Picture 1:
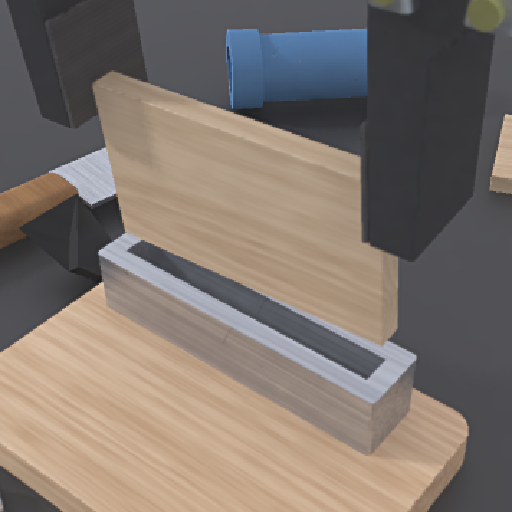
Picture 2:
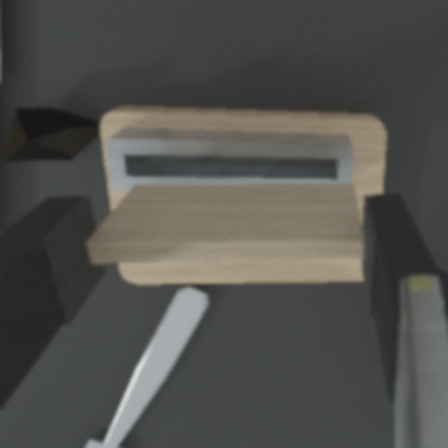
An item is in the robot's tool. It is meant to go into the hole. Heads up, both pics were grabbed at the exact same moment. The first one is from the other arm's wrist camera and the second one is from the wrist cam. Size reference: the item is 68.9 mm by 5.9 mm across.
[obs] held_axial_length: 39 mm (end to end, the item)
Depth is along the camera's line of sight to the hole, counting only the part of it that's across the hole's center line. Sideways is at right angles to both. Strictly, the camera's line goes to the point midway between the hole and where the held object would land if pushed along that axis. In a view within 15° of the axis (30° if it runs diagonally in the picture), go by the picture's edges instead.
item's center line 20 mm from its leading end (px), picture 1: [243, 204]
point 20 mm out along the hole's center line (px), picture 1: [246, 232]
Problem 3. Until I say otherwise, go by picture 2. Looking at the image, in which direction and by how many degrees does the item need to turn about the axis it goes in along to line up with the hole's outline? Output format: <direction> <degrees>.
clockwise 2
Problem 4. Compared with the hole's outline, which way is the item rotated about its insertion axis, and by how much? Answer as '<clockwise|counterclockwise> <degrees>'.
counterclockwise 2
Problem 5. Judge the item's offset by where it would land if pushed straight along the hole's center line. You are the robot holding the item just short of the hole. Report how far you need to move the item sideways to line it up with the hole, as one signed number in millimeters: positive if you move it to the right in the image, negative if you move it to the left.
-6.1 mm
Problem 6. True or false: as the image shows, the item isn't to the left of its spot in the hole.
True
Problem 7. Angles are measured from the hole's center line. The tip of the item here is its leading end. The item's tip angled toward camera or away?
toward
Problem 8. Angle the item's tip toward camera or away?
away
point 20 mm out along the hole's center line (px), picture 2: [228, 186]
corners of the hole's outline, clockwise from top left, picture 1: [125, 250], [148, 235], [386, 359], [366, 380]
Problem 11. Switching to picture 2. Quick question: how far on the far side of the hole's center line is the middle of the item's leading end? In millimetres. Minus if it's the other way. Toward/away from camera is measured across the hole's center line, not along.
2.7
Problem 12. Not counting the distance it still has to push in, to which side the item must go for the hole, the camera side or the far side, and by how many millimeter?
To the camera side, 2.7 mm.
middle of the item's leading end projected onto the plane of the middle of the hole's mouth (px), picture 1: [253, 321]
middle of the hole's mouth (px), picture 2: [234, 167]
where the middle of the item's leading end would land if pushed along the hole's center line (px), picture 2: [250, 179]
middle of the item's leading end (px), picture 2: [247, 192]
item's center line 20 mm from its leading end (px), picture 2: [239, 218]
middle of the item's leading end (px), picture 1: [252, 277]
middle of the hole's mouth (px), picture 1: [248, 301]
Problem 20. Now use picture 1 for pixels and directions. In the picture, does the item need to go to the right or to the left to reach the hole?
It needs to go to the left.
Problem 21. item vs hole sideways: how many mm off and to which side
1.1 mm, right
